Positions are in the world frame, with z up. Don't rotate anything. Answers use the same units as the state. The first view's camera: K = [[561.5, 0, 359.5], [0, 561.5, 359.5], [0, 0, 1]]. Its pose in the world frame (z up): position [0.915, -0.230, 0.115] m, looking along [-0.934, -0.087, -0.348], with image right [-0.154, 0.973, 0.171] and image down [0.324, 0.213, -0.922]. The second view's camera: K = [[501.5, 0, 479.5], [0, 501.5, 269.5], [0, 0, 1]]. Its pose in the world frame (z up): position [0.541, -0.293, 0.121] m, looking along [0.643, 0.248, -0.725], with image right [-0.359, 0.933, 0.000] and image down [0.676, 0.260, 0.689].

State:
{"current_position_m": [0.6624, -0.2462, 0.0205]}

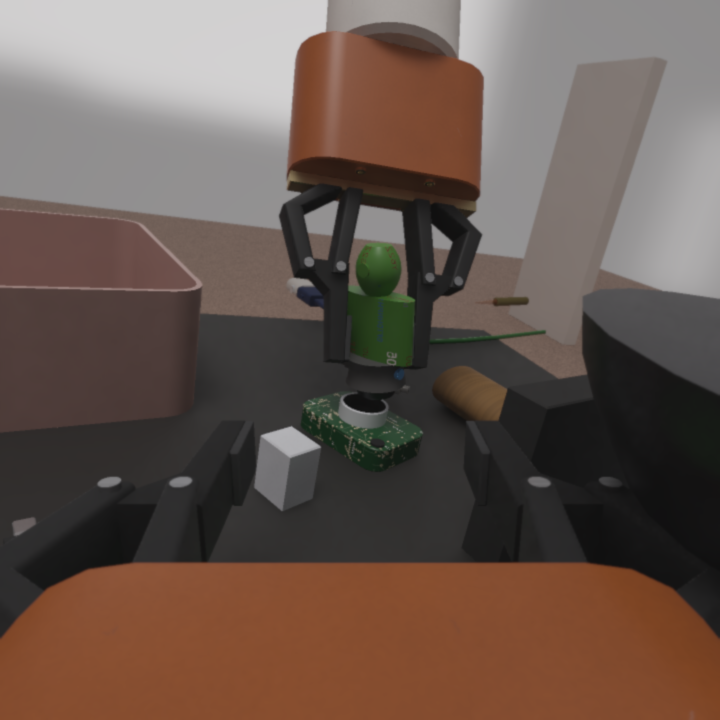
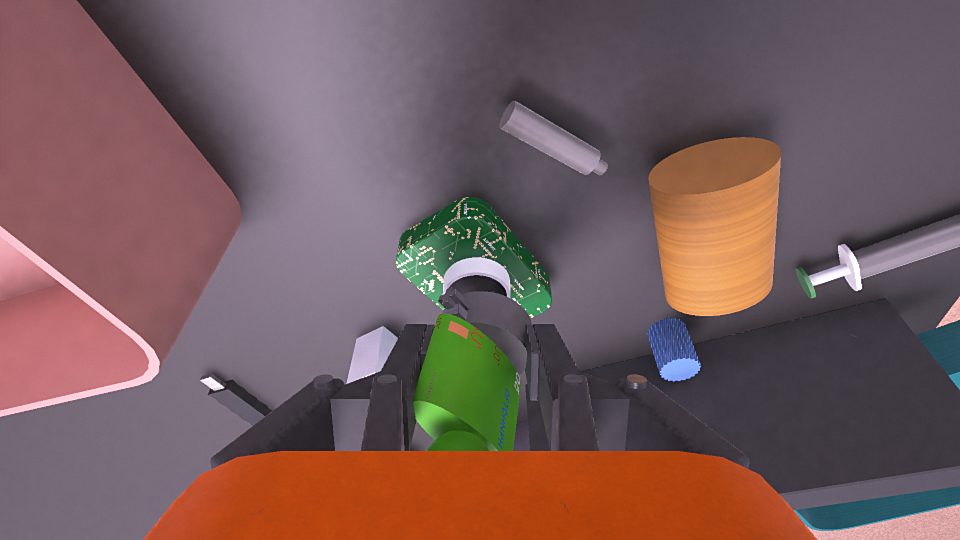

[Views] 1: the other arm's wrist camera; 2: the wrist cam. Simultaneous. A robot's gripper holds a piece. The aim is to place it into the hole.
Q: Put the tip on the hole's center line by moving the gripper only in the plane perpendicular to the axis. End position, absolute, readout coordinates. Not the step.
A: [0.6643, -0.2505, 0.0205]
